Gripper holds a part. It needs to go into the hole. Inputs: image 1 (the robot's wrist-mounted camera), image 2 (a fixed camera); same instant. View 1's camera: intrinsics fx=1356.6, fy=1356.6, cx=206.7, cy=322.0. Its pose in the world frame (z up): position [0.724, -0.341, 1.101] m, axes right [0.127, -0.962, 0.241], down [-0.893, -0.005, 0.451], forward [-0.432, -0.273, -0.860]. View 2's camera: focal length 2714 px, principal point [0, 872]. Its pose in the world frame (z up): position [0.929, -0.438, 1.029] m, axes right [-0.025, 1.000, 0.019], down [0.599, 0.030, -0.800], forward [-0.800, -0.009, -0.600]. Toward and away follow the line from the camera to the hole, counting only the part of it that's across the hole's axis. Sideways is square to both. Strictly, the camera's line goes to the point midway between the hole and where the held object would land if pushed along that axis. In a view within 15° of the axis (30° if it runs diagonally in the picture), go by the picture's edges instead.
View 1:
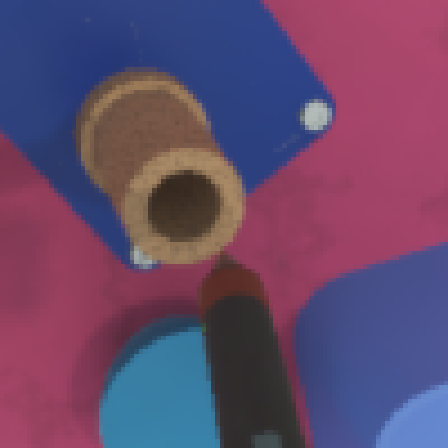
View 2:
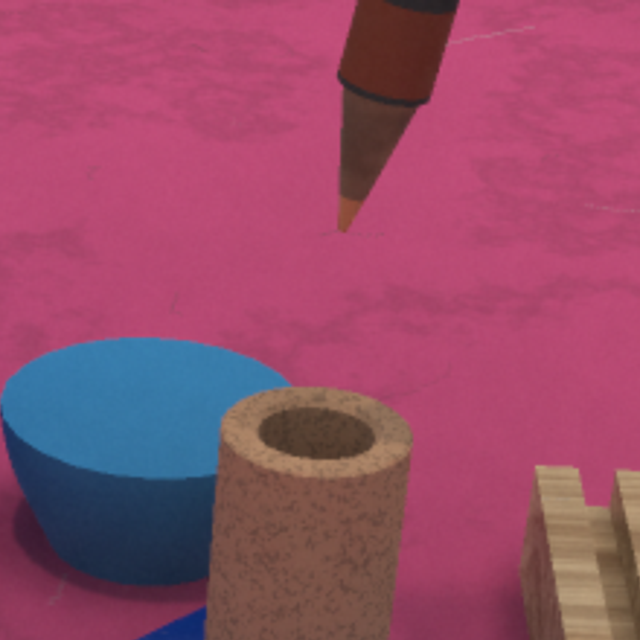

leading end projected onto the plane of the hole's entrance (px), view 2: [321, 440]
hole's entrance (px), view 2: [316, 428]
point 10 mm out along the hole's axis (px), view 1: [198, 229]
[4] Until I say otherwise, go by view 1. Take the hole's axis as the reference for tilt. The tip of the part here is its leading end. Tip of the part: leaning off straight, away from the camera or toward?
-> Away
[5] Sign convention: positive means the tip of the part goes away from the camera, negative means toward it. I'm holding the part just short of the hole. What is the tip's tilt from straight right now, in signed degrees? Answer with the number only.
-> 5.8
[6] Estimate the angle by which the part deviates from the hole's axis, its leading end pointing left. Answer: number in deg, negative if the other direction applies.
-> -8.0
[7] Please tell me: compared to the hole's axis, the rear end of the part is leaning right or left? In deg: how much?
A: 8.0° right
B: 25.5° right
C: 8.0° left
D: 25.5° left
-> C
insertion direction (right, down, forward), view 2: [-0.02, 0.80, 0.60]
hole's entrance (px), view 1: [185, 208]
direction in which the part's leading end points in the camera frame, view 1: [-0.07, -0.44, 0.89]
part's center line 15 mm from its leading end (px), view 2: [378, 104]
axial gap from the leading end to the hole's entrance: 27 mm
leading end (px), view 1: [222, 252]
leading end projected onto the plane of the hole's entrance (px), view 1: [185, 192]
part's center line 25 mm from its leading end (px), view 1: [236, 319]
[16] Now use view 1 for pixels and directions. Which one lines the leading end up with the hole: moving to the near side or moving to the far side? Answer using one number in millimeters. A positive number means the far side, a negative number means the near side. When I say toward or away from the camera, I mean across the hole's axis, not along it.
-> +3
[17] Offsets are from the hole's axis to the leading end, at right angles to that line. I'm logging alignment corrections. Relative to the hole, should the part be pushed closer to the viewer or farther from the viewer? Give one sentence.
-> It should be pushed farther from the viewer.
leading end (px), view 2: [342, 230]
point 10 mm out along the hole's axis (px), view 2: [324, 352]
